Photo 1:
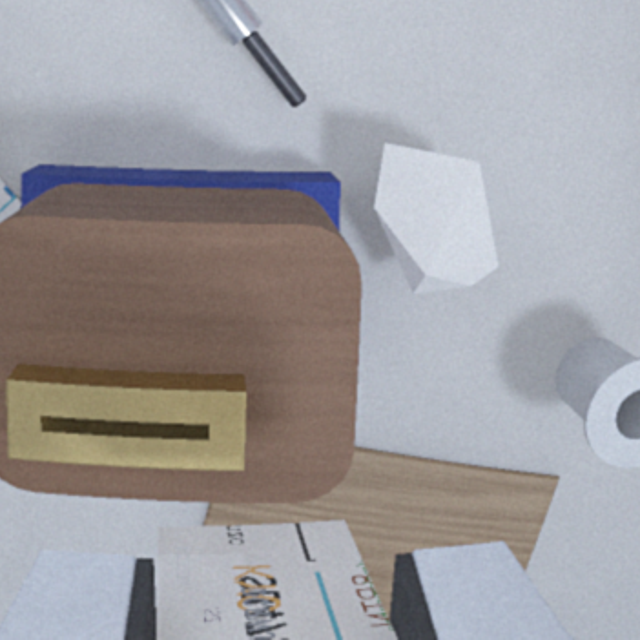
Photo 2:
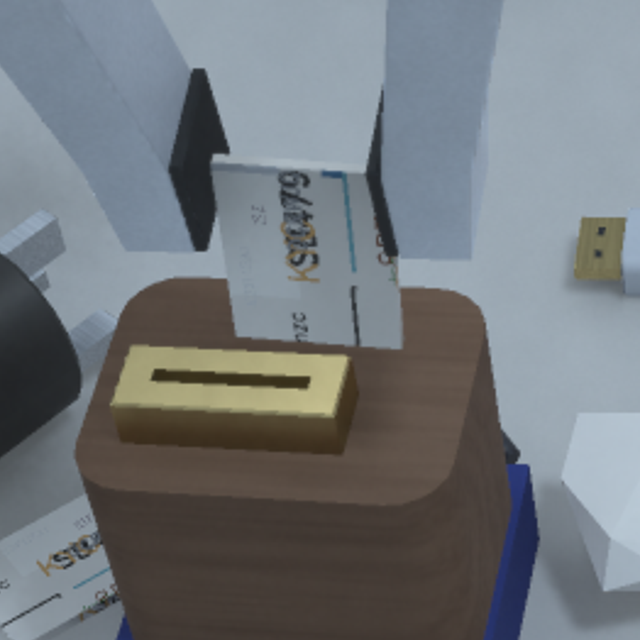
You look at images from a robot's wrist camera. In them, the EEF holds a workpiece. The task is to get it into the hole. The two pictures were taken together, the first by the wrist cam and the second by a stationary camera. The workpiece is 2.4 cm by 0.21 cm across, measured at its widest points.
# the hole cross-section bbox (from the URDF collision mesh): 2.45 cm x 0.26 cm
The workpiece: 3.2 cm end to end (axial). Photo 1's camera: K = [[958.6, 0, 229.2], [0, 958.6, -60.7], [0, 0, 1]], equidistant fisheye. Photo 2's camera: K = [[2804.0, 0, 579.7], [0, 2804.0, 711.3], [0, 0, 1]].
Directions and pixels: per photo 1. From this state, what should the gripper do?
Tilt the workpiece's tail end 3 degrees left, pivoting on its leading end. Shift the workpiece 18.6 mm left and 6.1 mm toward the camera. Then push it straight in.

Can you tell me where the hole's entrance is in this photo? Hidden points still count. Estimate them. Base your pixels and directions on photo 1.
(124, 429)

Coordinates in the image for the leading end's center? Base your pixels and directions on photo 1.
(251, 531)

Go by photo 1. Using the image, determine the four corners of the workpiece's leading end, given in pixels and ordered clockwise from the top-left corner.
(158, 526), (344, 519), (343, 533), (158, 539)

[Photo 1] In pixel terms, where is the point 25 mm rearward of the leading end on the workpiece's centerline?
(272, 627)

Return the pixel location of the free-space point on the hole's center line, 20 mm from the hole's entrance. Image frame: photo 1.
(108, 485)

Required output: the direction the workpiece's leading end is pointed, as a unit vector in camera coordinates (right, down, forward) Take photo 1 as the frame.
[-0.06, 0.16, 0.99]

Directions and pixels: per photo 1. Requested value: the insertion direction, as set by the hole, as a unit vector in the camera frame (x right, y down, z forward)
[0.00, 0.13, 0.99]

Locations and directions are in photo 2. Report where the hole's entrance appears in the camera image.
(230, 379)

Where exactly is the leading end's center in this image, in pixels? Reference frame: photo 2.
(320, 338)

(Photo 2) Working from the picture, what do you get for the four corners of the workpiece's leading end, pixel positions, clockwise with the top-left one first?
(239, 327), (404, 340), (401, 350), (236, 337)

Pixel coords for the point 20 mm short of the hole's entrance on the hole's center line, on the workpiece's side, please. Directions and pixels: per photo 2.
(206, 281)

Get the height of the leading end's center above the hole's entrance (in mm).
17.1 mm

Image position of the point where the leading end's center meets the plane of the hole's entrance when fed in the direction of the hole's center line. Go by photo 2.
(337, 422)

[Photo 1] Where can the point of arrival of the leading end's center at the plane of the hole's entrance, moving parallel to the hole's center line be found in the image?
(249, 479)

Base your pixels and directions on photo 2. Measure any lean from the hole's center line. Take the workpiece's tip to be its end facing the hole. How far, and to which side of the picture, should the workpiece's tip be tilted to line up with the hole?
4° to the right

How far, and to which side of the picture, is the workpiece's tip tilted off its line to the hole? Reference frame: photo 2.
4° to the left
